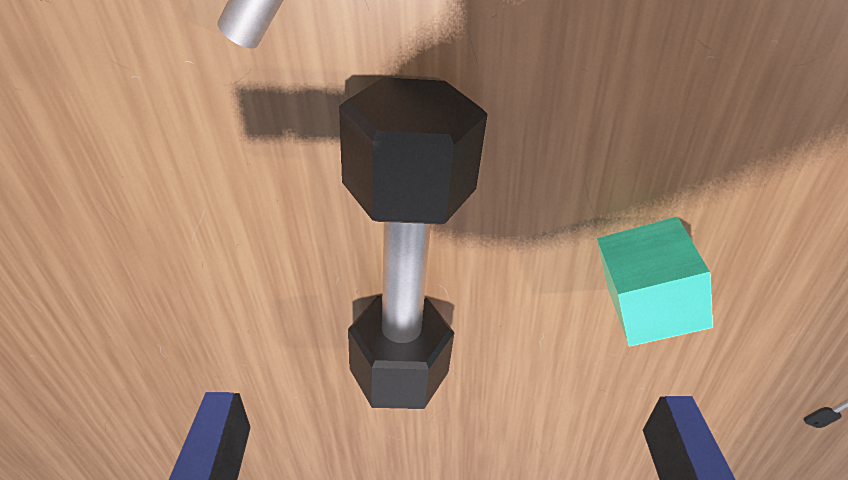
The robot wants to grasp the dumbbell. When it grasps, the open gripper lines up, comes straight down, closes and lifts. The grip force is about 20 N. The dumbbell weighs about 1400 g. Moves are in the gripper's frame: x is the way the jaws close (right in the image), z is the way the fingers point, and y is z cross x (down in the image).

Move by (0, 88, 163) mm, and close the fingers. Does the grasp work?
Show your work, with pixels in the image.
Open fingertips: (343, 242) and (513, 245)
Their height above the table: 10 mm
Way in: clear.
The fingers overlap it by 30 mm from their tips.
Width at the pads: 24 mm
Once gripped, the pads press on it head-on.
Weight: about 1400 g
Center of mass: (405, 266), 1 mm horizontally from the middle of where it's gripped
The pads can hold that.
Answer: Yes
